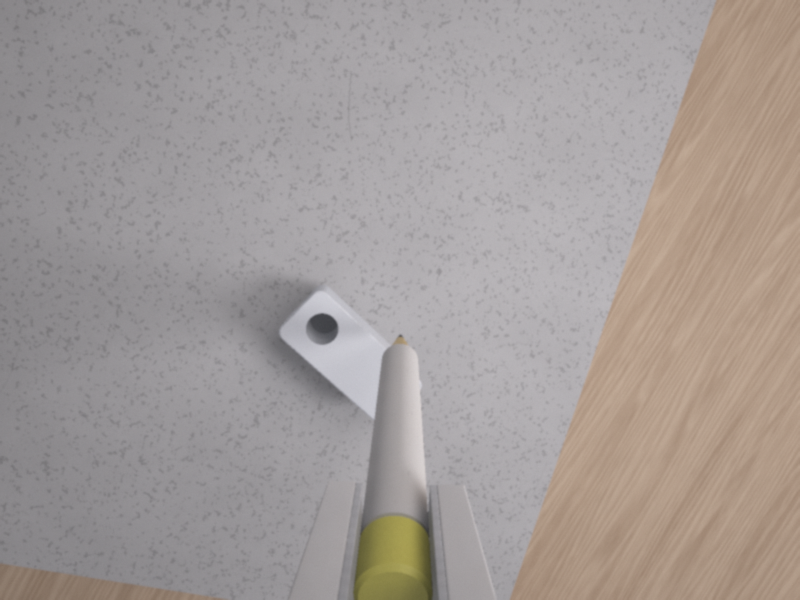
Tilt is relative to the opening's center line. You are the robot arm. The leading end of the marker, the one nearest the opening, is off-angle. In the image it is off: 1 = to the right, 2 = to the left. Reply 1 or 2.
1
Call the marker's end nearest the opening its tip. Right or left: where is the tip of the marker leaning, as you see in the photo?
right
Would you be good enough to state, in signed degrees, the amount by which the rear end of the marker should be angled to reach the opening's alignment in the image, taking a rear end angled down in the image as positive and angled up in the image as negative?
-9°
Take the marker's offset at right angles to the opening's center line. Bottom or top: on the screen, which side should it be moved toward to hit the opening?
top
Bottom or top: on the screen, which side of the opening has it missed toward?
bottom
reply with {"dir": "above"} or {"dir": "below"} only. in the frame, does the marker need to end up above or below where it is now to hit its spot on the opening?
{"dir": "above"}
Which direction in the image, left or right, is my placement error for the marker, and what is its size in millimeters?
Right, 39 mm
